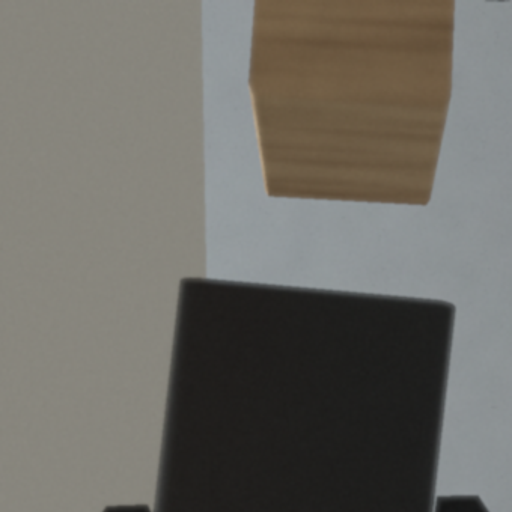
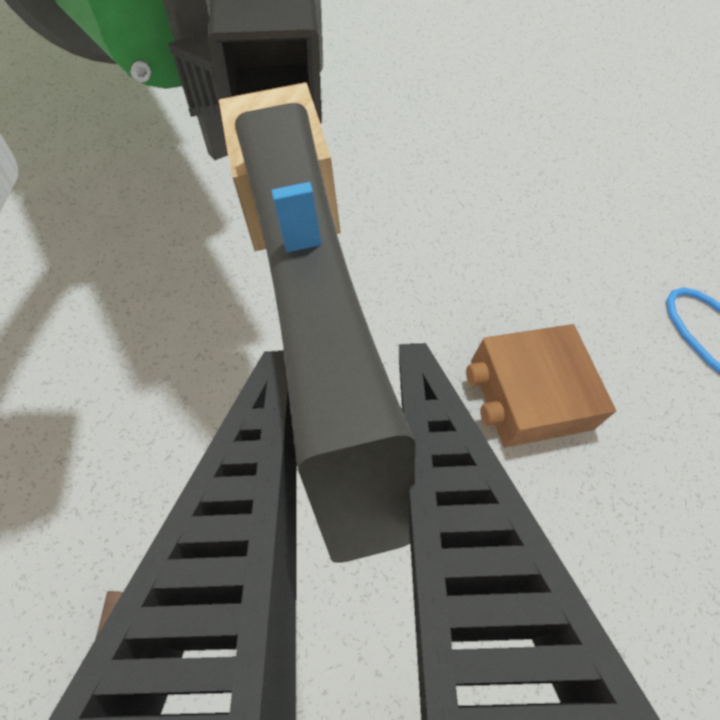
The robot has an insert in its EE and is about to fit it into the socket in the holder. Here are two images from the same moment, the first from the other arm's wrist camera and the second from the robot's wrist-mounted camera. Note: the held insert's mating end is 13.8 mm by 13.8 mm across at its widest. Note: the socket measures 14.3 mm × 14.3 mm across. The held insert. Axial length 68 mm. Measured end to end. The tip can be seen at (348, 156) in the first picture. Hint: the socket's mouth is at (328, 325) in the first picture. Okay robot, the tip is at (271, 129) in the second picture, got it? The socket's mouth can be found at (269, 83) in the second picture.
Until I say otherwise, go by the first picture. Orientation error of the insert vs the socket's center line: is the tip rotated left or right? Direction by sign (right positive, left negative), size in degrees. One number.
3
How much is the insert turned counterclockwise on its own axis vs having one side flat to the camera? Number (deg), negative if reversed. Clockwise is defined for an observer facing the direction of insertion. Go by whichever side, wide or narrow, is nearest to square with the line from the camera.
-1
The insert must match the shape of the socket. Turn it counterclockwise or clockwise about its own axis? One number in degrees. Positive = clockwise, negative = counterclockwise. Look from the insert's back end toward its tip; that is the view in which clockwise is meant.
5
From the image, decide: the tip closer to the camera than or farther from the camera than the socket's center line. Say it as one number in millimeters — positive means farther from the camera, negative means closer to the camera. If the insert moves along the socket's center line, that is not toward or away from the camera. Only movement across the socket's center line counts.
0.1
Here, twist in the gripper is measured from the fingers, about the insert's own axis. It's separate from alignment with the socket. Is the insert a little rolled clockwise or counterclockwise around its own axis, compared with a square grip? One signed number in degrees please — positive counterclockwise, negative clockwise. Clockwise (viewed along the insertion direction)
1
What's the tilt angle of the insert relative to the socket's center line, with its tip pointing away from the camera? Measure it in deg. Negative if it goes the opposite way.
-8
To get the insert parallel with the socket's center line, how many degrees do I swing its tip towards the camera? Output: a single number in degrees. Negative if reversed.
-8
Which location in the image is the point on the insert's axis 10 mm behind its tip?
(354, 35)
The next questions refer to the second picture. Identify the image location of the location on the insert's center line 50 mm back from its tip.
(329, 365)
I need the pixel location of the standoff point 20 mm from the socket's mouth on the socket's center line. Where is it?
(271, 156)
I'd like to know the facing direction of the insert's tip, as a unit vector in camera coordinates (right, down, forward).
[-0.23, -0.78, 0.58]
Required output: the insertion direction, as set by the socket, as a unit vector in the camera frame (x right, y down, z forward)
[-0.10, -0.84, 0.54]
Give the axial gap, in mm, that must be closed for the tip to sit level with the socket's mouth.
12.9 mm
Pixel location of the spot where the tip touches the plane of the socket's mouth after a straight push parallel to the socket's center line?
(269, 83)
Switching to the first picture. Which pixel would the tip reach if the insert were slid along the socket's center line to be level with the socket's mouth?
(328, 325)
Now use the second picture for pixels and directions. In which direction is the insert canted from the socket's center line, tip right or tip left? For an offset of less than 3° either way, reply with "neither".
Left
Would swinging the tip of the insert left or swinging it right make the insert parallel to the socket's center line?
Right
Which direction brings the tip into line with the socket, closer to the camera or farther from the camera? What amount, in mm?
0.0 mm
